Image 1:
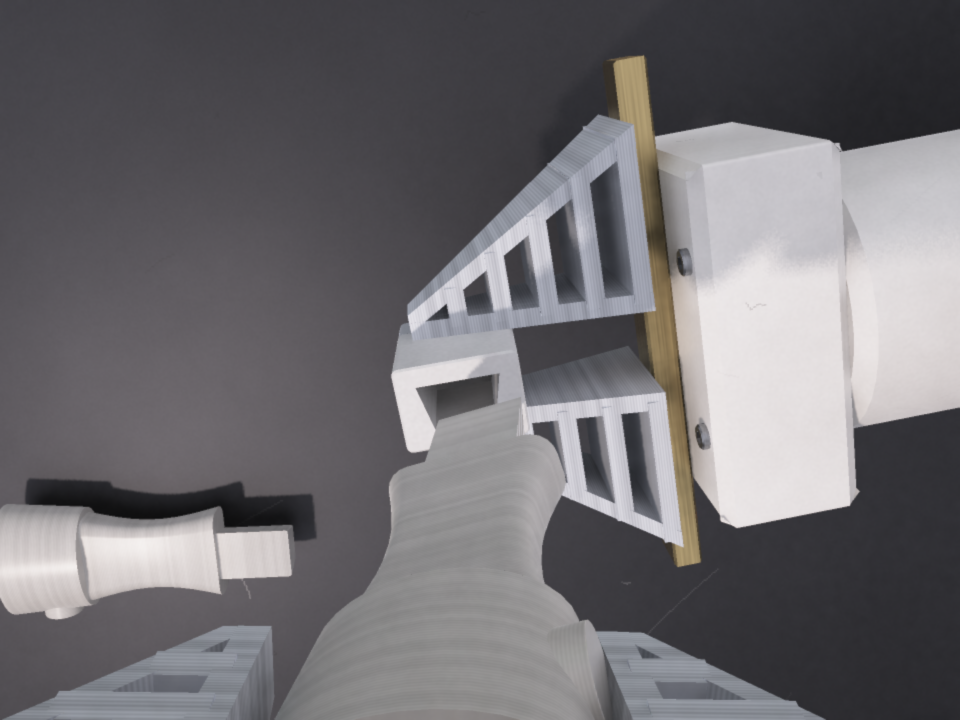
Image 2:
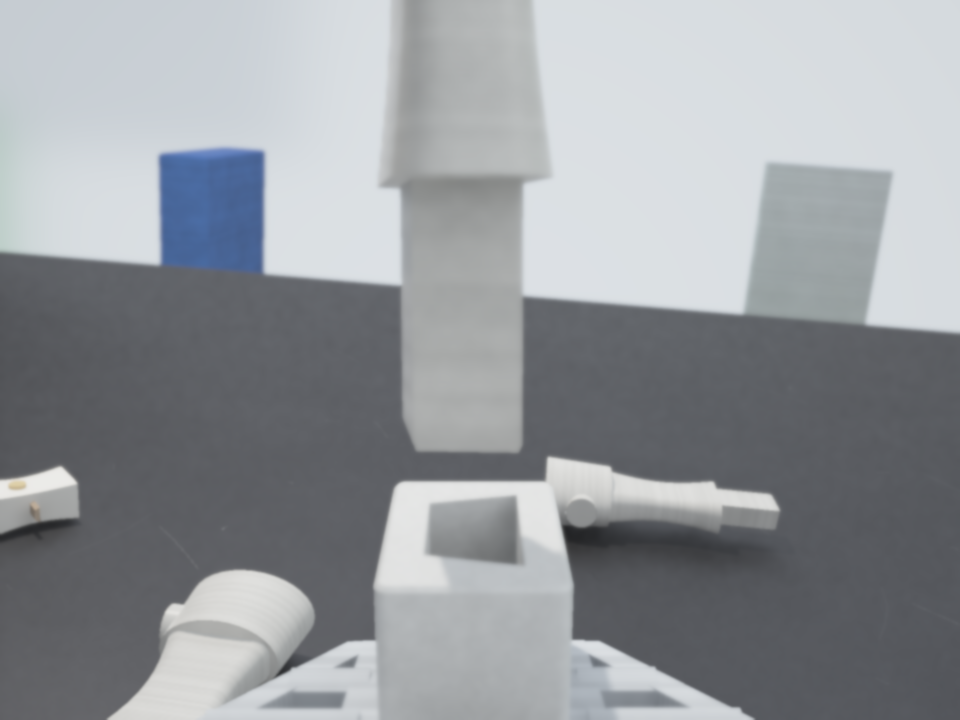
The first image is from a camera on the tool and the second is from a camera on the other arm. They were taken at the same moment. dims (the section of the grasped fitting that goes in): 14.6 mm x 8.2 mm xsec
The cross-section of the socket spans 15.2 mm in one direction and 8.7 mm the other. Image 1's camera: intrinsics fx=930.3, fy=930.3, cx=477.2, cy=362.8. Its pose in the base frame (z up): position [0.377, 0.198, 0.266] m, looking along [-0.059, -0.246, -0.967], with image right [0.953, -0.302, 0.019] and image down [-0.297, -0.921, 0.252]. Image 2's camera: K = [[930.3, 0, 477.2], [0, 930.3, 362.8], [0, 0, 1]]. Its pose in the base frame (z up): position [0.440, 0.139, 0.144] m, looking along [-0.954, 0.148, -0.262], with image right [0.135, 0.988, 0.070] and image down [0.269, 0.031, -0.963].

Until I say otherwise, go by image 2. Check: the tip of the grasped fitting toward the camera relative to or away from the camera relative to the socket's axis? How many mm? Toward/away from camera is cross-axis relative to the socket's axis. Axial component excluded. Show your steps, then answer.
Image 2: tip at (456, 434), socket at (473, 527)
Image 1: tip at (487, 428), socket at (461, 403)
Let g be the gap along the axis, d the offset away from image 2's camera, and s the offset to the right in image 2
s ≈ -1.5 mm
In image 2 it looks 7.7 mm out along the axis: 0.91 g + 0.42 d = 7.7
In image 1 it looks 4.3 mm across the axis (right is positive): -0.99 d - 0.16 s = 4.3
Solving: g = 10.4 mm, d = -4.1 mm
So: Toward, 4.1 mm

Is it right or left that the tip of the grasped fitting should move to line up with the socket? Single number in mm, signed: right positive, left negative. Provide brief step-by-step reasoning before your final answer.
Tip at (456, 434), socket at (473, 527)
Gap along the axis ≈ 10.4 mm
Pushed straight in, it lands at (457, 547)
Its miss has a component of 16.4 px left
Scale that way ≈ 11.14 px/mm
Offset = 16.4 / 11.14 = 1.5 mm
So: 1.5

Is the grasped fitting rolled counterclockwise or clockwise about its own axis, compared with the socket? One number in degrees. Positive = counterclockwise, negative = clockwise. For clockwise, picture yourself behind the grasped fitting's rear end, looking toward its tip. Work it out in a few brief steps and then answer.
Across its tip, its midline runs from (410, 436) to (501, 433)
Matched to the socket, that would run from (410, 434) to (502, 434)
So it's rolled about 9° counterclockwise
So: 9

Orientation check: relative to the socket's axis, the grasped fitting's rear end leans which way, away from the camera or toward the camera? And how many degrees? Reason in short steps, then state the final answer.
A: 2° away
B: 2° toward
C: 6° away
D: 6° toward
If it were straight, the grasped fitting would be seen about 71° from end-on
It's seen about 77° from end-on
Its rear end leans 77 - 71 = 6° away from the camera, so its tip points toward the camera
So: C
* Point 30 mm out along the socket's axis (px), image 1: (463, 475)
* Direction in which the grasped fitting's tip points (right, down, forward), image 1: [0.09, -0.34, 0.94]
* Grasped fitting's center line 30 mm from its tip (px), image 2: (455, 68)
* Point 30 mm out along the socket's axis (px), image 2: (473, 196)
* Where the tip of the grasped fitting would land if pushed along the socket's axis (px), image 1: (485, 406)
